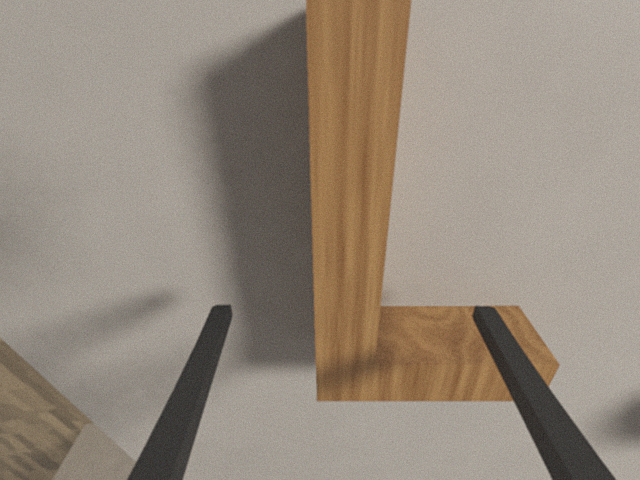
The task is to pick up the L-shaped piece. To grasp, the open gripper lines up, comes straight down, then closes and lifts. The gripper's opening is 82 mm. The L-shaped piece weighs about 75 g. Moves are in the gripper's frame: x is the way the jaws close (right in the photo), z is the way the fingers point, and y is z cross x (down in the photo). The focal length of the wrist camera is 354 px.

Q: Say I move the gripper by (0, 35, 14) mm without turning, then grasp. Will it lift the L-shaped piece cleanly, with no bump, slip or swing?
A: No.

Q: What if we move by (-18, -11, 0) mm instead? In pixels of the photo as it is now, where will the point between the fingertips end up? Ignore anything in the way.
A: (296, 285)

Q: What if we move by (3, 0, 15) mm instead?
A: (357, 282)
